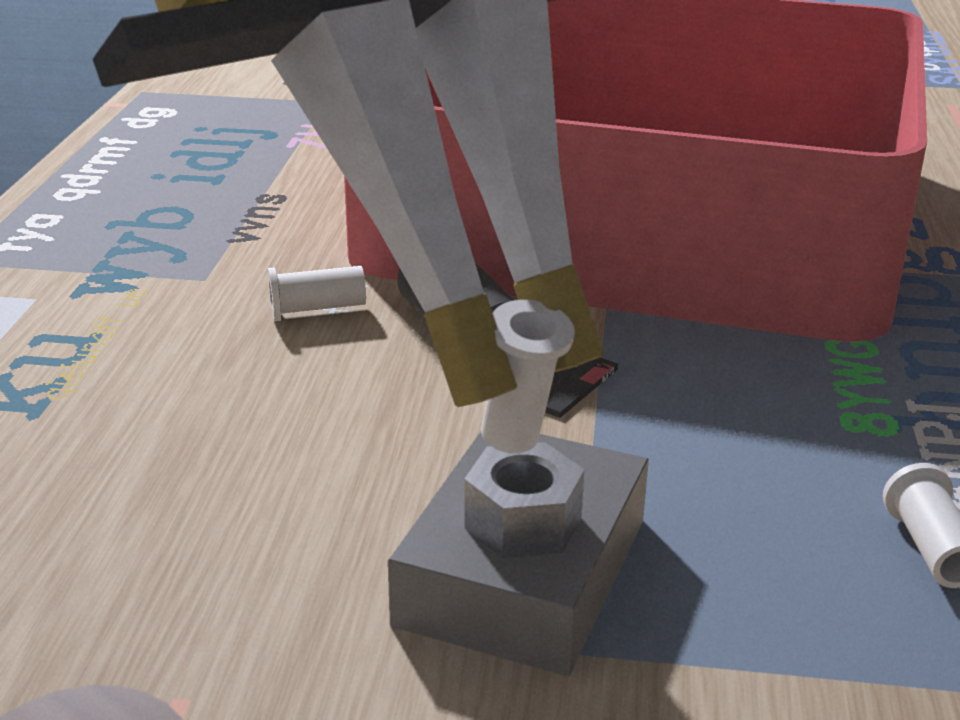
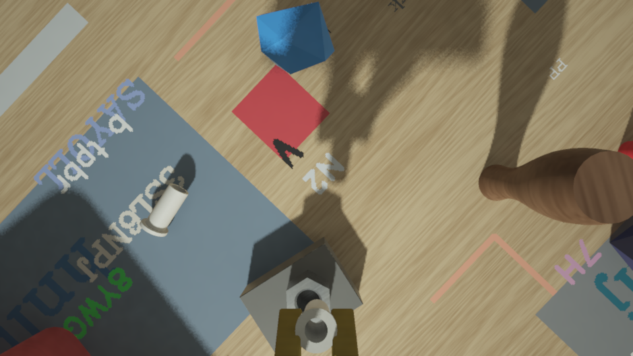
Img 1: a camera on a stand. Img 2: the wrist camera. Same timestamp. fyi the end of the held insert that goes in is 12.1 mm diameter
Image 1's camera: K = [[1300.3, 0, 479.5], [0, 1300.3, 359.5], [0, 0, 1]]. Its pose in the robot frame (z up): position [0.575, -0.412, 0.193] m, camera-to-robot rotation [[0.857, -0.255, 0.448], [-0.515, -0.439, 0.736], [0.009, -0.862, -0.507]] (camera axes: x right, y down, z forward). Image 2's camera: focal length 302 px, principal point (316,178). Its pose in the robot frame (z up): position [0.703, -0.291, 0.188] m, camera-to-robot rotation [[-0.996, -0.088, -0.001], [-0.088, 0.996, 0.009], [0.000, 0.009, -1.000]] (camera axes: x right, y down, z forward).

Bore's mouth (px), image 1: (524,473)
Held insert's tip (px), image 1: (509,433)
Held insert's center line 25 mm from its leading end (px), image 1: (529,339)
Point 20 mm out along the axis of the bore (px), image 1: (527,394)
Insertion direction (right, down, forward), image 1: [-0.01, 0.86, 0.51]
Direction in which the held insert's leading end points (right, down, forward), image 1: [-0.14, 0.76, 0.63]
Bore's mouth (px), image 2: (308,302)
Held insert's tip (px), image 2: (317,312)
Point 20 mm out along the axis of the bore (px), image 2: (307,321)
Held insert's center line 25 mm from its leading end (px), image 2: (316,327)
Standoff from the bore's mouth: 12 mm
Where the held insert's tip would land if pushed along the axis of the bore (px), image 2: (317,301)
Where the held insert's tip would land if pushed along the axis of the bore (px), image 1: (508,481)

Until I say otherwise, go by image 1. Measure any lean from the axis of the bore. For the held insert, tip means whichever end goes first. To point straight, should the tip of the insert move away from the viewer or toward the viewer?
toward

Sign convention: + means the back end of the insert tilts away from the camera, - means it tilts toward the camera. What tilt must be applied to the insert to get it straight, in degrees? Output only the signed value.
+9

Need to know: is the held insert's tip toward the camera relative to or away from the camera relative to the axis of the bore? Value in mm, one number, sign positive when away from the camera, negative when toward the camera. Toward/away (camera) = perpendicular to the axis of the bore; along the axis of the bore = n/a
-3
